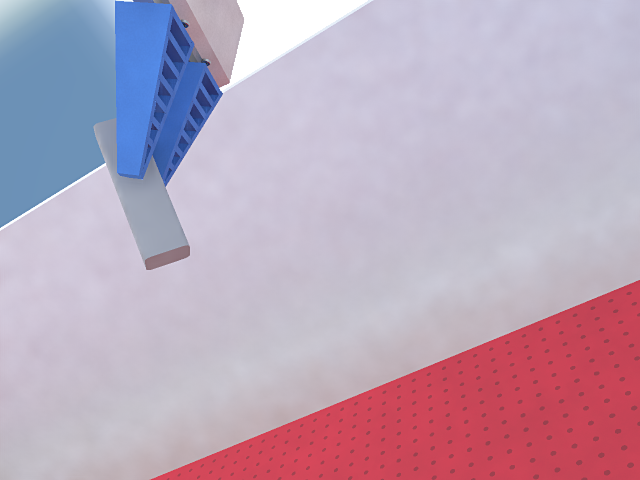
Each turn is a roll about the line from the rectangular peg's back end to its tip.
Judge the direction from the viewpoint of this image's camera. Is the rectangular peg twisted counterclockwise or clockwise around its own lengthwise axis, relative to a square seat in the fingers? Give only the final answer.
clockwise
